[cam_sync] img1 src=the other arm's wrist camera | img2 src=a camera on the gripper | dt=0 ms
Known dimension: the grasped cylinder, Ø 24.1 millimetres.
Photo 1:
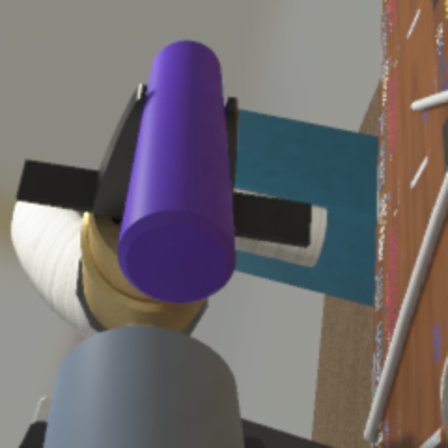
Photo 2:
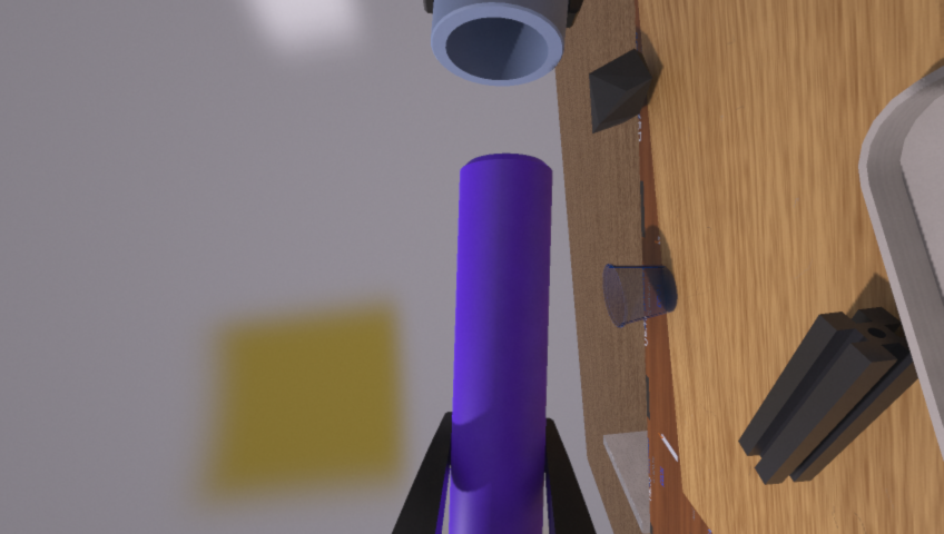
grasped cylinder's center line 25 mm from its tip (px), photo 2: x=503, y=261
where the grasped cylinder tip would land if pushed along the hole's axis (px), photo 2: x=513, y=74
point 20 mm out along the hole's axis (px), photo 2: x=489, y=136
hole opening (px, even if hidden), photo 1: x=145, y=389
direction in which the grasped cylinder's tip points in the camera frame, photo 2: [0.03, -1.00, 0.01]
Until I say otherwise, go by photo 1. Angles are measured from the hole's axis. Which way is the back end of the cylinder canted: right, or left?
It's canted right.
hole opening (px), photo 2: x=496, y=53
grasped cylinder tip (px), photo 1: x=175, y=264
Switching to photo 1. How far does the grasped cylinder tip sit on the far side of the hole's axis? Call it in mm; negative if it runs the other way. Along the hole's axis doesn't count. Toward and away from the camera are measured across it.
-8.2
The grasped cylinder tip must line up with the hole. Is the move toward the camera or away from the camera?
away
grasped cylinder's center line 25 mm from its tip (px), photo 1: x=179, y=197
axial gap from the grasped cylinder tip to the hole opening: 24.2 mm
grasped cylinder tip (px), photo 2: x=506, y=165
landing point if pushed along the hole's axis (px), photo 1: x=178, y=358
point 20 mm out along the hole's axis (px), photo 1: x=147, y=309
